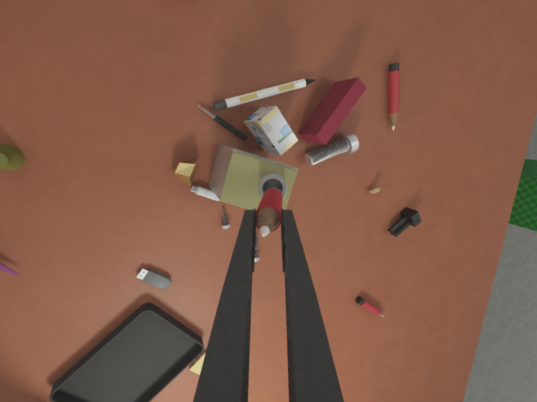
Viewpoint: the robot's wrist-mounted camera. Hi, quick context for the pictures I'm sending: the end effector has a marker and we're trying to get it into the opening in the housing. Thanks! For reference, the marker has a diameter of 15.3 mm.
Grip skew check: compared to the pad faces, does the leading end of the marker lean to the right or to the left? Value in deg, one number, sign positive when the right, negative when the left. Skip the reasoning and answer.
4

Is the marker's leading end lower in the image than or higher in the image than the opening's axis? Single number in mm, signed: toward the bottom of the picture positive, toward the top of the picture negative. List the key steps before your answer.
Leading end at (273, 195), opening at (272, 188)
Gap along the axis ≈ 18.6 mm
Pushed straight in, it lands at (273, 192)
Its miss has a component of 3.8 px toward the bottom of the picture
Scale that way ≈ 1.11 px/mm
Offset = 3.8 / 1.11 = 3.4 mm
So: 3.4

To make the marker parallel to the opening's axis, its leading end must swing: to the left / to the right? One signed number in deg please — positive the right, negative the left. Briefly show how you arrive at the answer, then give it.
Leading end at (273, 195)
50 mm back along its center line: (269, 209)
If it were straight, that would be at (274, 208)
The difference has a component of 4.8 px to the left
At about 1.57 px/mm, that's 4.8 / 1.57 = 3.1 mm
Its back end leans asin(3.1 / 50) = 4° that way, so its leading end points to the right
So: -4
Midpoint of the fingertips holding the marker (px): (268, 214)
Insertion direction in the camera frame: [0.00, -0.17, 0.98]
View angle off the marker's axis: 10 degrees
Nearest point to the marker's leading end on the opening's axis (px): (273, 191)
